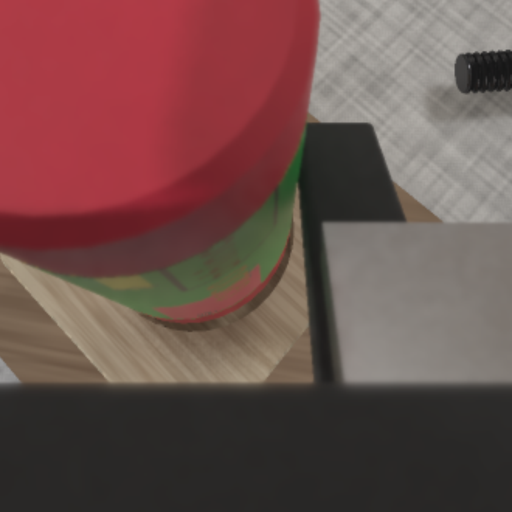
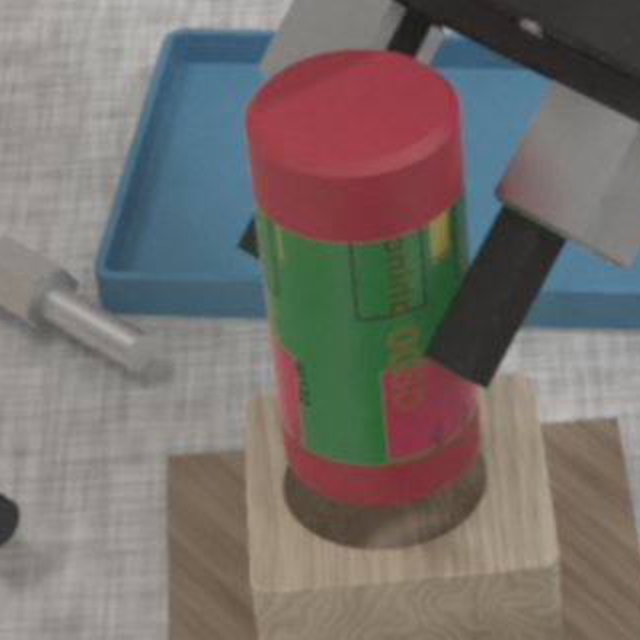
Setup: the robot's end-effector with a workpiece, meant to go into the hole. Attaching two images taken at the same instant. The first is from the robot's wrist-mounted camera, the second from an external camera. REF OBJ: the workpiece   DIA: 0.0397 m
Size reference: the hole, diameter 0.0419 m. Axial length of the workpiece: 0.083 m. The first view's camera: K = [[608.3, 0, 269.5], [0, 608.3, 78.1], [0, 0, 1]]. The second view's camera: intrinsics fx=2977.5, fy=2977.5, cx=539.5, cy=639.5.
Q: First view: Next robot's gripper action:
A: It's lined up and straight, so slide it straight in.
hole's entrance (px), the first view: [198, 227]
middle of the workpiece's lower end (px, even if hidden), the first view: [193, 219]
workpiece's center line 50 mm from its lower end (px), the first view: [149, 135]
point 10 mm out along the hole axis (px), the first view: [192, 217]
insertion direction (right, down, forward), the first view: [0.00, 0.43, 0.90]
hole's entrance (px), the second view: [385, 480]
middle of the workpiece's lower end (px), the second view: [382, 445]
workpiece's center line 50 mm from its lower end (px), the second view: [364, 247]
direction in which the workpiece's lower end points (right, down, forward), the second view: [0.03, 0.71, 0.71]
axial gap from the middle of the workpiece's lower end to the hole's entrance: 9.2 mm
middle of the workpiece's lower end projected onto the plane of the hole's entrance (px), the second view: [385, 479]
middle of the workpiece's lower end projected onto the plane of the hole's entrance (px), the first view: [198, 228]
